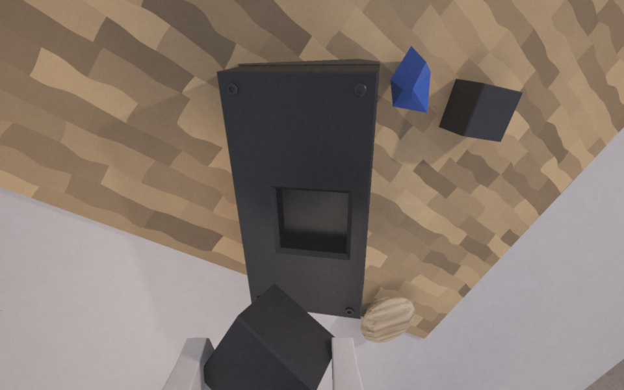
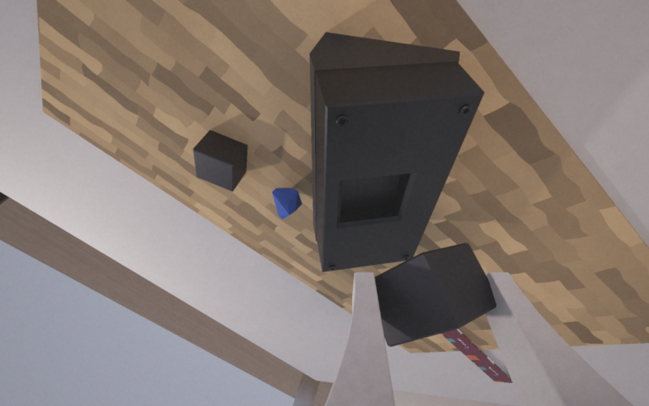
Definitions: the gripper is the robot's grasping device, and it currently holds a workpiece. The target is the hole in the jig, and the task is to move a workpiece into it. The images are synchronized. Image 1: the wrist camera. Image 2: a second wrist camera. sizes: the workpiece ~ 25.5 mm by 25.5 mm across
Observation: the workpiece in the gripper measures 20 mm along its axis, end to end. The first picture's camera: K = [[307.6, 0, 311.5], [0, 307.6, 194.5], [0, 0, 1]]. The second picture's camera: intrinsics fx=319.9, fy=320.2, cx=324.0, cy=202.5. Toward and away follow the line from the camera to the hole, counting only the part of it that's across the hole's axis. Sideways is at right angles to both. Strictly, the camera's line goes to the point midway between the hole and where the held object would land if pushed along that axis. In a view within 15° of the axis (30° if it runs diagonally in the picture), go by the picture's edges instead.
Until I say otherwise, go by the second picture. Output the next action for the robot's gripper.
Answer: Swing the workpiece's rear end 4° left and 20° to the near side, pivoting on its leading end. Roll it 30° counterclockwise, as seen from its rear end. Move the workpiece 6.8 mm left and 15.3 mm to the far side. Then slide it straight in.

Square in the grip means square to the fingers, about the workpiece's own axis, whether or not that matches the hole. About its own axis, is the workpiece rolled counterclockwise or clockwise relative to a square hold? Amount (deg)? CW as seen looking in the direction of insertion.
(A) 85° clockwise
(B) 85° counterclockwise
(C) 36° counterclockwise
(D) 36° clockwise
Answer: D
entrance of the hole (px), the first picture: [311, 224]
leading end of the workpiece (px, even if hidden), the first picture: [286, 337]
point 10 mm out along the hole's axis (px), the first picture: [306, 238]
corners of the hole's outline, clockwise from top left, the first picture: [274, 190], [348, 195], [345, 256], [279, 250]
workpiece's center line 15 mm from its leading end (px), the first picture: [261, 369]
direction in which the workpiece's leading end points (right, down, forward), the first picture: [0.37, -0.15, 0.92]
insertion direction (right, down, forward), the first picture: [0.18, -0.45, 0.87]
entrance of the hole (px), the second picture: [373, 202]
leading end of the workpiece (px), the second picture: [415, 262]
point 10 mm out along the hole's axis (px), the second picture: [379, 220]
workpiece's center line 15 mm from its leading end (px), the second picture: [436, 308]
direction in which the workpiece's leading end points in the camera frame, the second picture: [-0.34, -0.87, 0.36]
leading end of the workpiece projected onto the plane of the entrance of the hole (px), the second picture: [381, 175]
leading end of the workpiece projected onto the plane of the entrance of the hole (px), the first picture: [310, 257]

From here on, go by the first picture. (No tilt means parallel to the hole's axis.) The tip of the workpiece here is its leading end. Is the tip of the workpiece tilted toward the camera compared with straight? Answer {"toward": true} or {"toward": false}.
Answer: {"toward": false}
